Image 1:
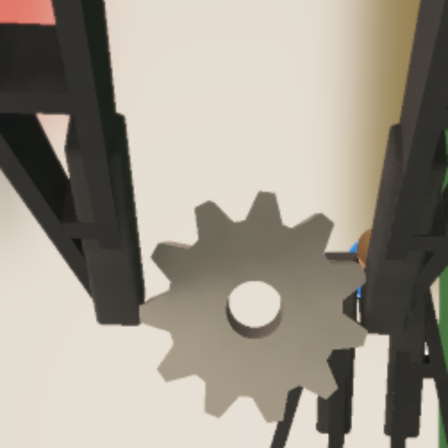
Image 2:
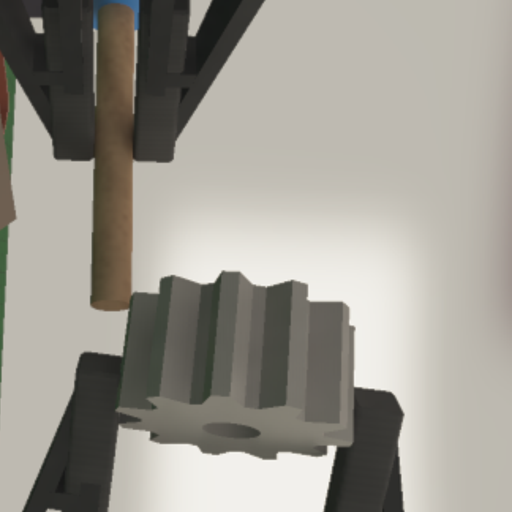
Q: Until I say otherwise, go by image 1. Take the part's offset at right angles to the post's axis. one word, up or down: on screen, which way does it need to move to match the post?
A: up

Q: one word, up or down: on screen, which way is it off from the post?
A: down

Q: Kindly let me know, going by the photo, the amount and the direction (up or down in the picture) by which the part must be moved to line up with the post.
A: Up, 9.3 mm

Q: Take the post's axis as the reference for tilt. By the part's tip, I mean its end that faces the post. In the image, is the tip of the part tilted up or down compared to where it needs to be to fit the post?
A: up

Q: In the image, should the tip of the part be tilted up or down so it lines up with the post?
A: down

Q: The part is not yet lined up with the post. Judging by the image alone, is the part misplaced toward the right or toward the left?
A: Toward the left

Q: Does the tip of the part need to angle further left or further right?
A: Further right

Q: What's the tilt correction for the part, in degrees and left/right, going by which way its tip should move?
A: 7° right
